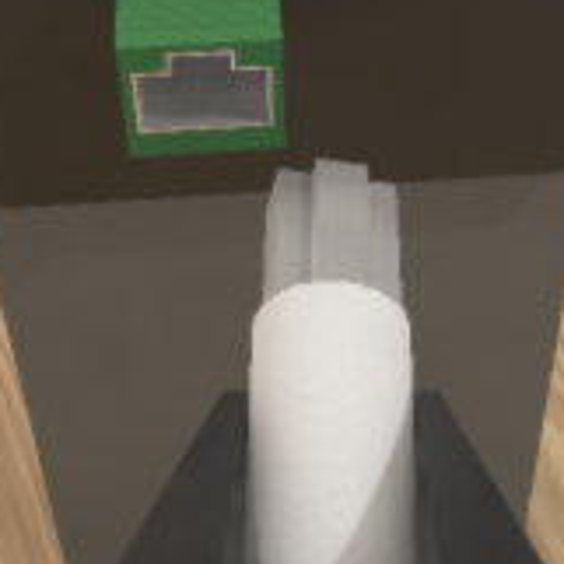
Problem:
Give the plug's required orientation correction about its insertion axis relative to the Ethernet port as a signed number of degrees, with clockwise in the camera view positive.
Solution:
-12°

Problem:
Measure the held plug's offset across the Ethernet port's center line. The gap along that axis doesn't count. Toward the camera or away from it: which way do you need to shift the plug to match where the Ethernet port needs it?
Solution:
Toward

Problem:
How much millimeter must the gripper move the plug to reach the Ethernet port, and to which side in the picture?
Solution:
11 mm to the left

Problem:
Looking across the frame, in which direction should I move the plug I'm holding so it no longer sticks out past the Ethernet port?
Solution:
To the left.

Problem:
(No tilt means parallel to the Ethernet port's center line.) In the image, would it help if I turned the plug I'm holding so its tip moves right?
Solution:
No

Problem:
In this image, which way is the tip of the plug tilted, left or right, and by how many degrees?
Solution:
Right, 5 degrees

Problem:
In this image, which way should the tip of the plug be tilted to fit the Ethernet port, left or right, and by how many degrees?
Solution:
Left, 5 degrees
